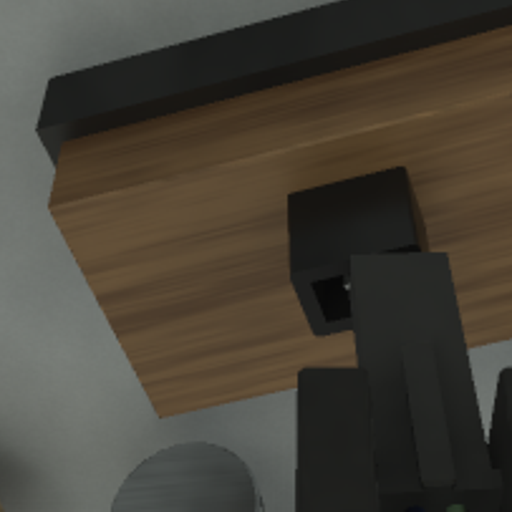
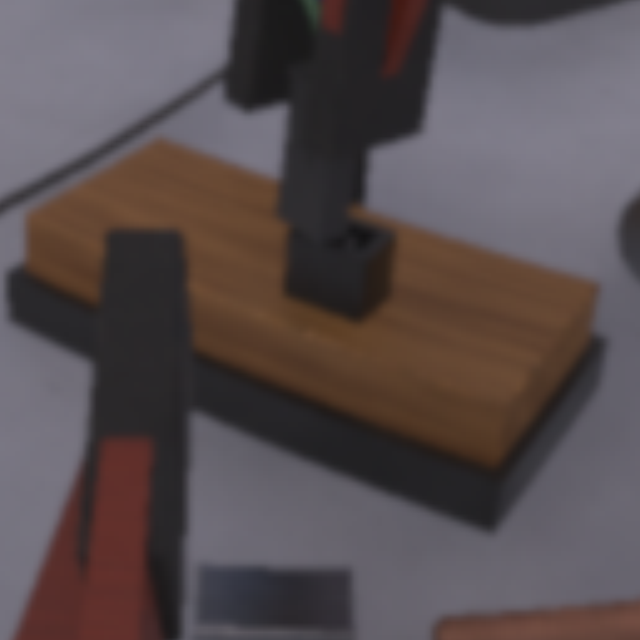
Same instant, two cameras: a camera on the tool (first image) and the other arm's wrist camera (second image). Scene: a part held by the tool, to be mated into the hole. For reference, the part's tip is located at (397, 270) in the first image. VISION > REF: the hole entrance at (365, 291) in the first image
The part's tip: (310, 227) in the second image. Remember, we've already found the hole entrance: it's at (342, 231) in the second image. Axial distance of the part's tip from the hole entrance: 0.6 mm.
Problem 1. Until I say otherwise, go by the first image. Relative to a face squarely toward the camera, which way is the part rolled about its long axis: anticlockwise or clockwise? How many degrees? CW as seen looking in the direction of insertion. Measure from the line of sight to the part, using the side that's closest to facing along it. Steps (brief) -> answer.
Across its leading end, its midline runs from (349, 271) to (444, 268)
Square to the camera, that would run from (350, 276) to (444, 263)
So it's rolled about 9° clockwise
Answer: clockwise, 9°
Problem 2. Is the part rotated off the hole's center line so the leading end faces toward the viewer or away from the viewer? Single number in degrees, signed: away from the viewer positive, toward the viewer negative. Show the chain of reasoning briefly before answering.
Leading end at (397, 270)
20 mm back along its center line: (421, 426)
If it were straight, that would be at (417, 414)
The difference has a component of 13.3 px away from the viewer
At about 6.39 px/mm, that's 13.3 / 6.39 = 2.1 mm
Its rear end leans asin(2.1 / 20) = 6° that way, so its leading end points toward the viewer
Answer: -6
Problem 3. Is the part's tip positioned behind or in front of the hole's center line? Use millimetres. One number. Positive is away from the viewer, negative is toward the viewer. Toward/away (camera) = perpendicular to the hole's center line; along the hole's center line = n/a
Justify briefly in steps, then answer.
The first image: leading end at (397, 270), hole at (365, 291)
The second image: leading end at (310, 227), hole at (342, 231)
Let g be the gap along the axis, d the offset away from the first image's camera, and s the offset to the right in the first image
s ≈ 4.1 mm
In the first image it looks -2.1 mm out along the axis: 0.73 g + 0.68 d - 0.01 s = -2.1
In the second image it looks -5.5 mm across the axis (right is positive): 0.6 d - 0.8 s = -5.5
Solving: g = 0.6 mm, d = -3.7 mm
Answer: -3.7
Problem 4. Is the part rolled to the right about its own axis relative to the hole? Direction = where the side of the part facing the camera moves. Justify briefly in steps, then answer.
Across its leading end, its midline runs from (349, 271) to (444, 268)
Matched to the hole, that would run from (351, 280) to (443, 259)
So it's rolled about 17° to the right
Answer: yes
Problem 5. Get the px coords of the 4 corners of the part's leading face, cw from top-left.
(350, 253), (446, 249), (442, 286), (348, 289)
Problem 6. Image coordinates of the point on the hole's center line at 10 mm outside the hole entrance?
(372, 359)
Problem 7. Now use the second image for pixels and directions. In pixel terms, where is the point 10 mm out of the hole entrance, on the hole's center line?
(346, 182)
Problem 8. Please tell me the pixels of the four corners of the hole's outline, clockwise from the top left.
(302, 229), (323, 212), (382, 233), (362, 250)
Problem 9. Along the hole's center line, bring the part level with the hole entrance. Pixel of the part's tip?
(310, 230)
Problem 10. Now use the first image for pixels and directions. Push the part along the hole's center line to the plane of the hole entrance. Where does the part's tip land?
(396, 266)
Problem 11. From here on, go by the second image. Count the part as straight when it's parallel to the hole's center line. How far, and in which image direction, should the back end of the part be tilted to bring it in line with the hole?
3° to the left
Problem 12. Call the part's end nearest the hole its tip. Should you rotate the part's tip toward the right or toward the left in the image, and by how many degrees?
Toward the right, 3°
